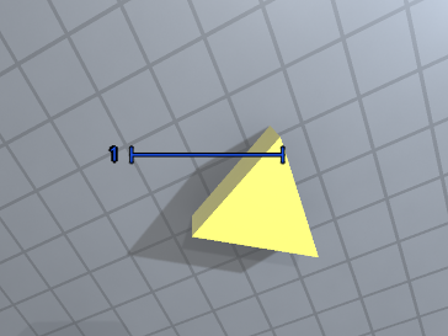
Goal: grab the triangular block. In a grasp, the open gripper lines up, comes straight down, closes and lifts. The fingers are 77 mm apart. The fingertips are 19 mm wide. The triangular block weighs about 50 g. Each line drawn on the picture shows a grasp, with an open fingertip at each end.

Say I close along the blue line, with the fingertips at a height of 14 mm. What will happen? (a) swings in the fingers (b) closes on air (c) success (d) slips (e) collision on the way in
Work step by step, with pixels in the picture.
Open fingertips: (131, 154) and (282, 154)
Way in: a finger hits the triangular block at (289, 164).
Answer: e
